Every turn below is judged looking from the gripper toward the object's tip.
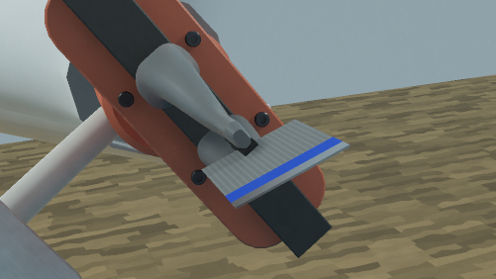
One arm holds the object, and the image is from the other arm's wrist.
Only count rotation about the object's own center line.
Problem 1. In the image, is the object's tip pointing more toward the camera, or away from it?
toward
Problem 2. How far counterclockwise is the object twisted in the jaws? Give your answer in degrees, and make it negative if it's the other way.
14
